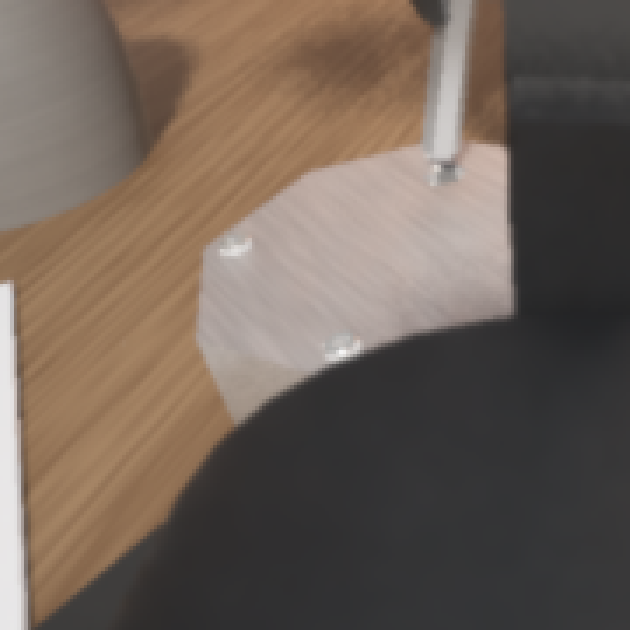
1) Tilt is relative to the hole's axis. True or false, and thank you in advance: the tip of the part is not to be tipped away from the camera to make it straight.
True

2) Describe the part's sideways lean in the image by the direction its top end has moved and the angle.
Right, 16°
